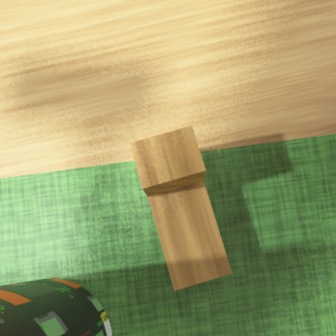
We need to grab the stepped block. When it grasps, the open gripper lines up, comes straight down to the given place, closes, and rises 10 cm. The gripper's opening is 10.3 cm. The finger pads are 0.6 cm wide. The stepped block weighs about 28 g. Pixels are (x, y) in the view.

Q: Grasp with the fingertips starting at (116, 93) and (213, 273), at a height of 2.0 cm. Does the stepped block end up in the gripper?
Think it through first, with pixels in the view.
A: Way in: clear.
The fingers overlap it by 1.7 cm from their tips.
Width at the pads: 2.3 cm
Once gripped, the pads press on it about 10° from head-on.
Weight: about 28 g
Center of mass: (179, 200), 1.8 cm horizontally from the middle of where it's gripped
The pads can hold that.
Answer: Yes
